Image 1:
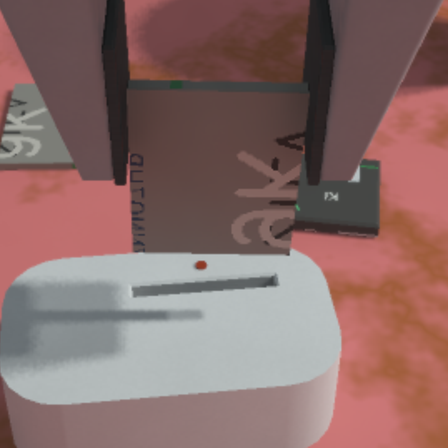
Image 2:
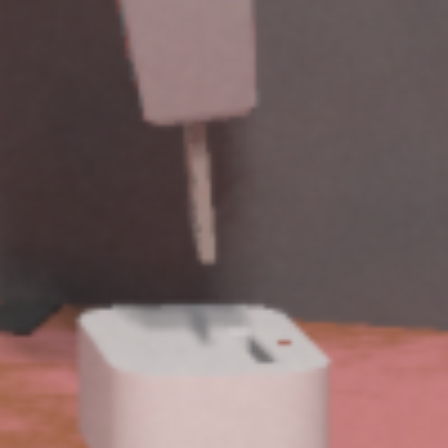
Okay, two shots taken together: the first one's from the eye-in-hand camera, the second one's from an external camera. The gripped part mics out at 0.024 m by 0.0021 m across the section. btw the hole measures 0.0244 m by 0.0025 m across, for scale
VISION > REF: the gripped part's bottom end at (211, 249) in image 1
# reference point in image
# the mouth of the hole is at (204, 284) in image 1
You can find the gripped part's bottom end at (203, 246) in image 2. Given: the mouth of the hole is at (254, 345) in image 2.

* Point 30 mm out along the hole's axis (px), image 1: (203, 141)
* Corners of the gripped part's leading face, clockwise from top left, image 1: (133, 243), (288, 246), (289, 256), (132, 253)
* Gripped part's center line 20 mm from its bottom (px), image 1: (215, 153)
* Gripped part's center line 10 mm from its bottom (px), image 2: (198, 180)
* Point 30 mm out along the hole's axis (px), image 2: (256, 145)
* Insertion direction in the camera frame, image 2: [-0.02, 0.99, 0.15]
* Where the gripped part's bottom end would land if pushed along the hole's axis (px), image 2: (202, 347)
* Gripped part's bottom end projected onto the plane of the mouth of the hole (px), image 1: (210, 317)
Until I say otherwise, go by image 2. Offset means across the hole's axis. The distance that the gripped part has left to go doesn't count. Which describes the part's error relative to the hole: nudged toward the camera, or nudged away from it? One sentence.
It's nudged toward the camera.
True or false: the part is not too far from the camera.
True
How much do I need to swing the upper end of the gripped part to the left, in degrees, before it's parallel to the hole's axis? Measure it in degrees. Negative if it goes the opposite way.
-5
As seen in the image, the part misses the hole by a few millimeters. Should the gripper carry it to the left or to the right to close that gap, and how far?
To the right, 7.6 mm
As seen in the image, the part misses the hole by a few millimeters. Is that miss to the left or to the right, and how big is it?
To the left, 7.6 mm
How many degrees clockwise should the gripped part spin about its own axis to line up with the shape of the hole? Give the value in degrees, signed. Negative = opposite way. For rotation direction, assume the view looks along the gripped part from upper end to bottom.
-6
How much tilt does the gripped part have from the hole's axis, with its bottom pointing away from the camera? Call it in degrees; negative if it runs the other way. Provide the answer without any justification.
2
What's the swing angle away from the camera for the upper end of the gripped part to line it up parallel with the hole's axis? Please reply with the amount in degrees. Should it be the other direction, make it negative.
2
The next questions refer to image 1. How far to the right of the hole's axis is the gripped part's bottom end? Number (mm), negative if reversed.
1.1
